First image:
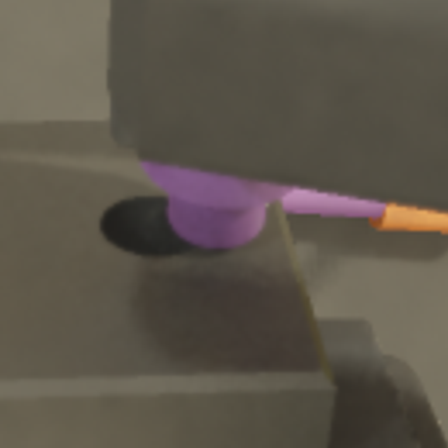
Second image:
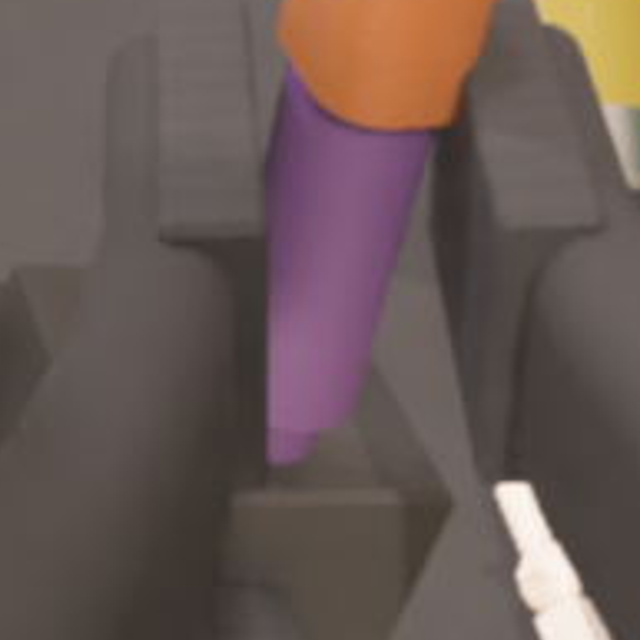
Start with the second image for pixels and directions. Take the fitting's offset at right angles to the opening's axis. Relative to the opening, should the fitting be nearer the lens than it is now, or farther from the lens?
Farther
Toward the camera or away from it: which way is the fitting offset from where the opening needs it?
Toward
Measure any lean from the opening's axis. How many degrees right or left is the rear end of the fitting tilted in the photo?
6° left.
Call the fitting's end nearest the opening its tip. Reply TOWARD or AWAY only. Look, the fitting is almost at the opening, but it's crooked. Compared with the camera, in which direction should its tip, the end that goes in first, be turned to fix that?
TOWARD
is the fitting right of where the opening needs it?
yes
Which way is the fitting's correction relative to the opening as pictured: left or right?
Left
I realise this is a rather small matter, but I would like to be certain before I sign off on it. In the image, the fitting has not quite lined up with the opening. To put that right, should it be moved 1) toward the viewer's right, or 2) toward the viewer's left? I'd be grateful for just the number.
2
